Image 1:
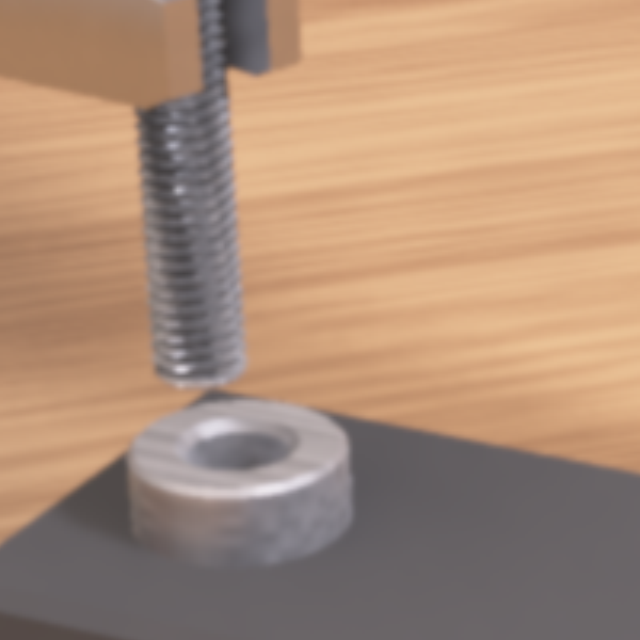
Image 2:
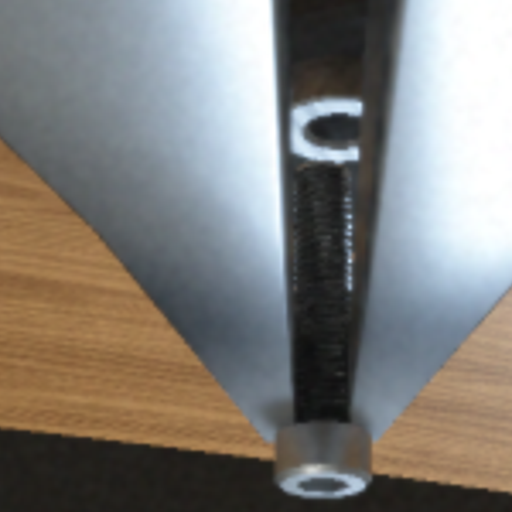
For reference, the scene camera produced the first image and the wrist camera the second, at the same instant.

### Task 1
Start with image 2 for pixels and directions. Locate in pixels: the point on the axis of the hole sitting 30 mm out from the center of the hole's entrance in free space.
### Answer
[341, 400]

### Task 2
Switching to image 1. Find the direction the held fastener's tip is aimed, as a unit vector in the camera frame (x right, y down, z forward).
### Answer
[-0.02, 0.88, 0.47]

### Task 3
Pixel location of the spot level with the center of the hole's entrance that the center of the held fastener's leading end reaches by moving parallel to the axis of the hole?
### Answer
[205, 448]

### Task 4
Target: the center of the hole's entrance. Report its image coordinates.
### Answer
[237, 443]

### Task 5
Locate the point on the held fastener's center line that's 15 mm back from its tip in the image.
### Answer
[184, 146]

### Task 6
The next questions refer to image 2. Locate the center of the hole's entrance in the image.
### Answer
[339, 131]

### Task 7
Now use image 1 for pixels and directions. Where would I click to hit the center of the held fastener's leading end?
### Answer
[200, 370]

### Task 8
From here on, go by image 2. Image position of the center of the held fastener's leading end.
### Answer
[322, 172]

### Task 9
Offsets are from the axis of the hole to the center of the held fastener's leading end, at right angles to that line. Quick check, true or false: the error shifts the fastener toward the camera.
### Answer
True

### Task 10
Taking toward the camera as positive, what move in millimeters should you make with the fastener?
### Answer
-1 mm

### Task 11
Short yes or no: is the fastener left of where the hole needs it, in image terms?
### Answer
Yes

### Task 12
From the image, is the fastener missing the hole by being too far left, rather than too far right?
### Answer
Yes

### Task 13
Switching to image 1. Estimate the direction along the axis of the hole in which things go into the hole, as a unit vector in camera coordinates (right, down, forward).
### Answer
[-0.02, 0.88, 0.47]

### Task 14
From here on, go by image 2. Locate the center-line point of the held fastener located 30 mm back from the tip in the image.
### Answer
[323, 449]

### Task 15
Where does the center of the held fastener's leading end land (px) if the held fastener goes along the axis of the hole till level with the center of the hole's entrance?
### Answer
[321, 127]
